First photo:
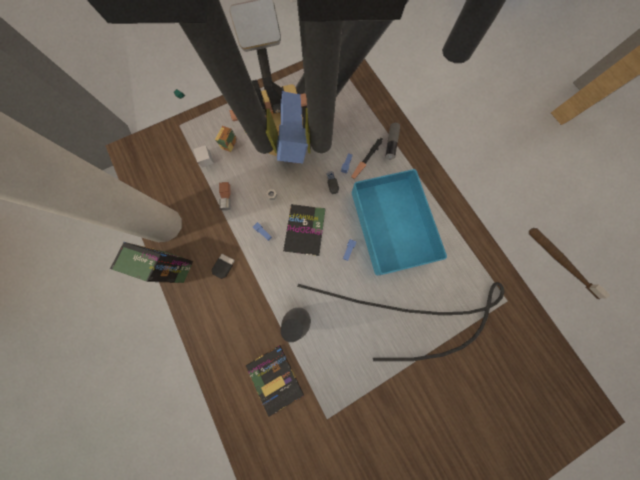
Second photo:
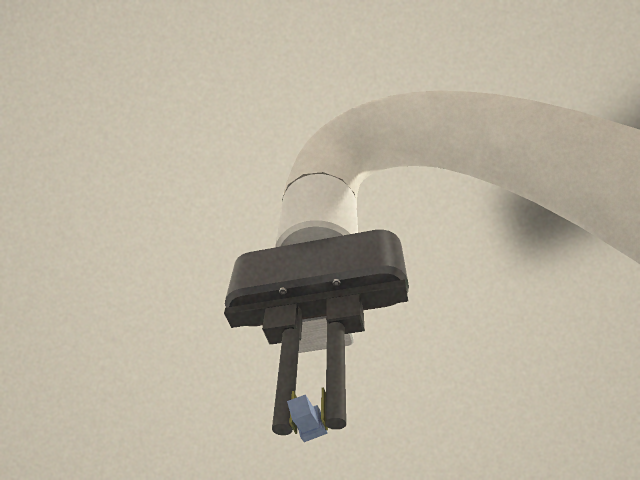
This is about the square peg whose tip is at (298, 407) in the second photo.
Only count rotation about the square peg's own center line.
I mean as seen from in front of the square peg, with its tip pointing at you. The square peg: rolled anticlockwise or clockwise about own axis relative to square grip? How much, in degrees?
Anticlockwise, 15.0°
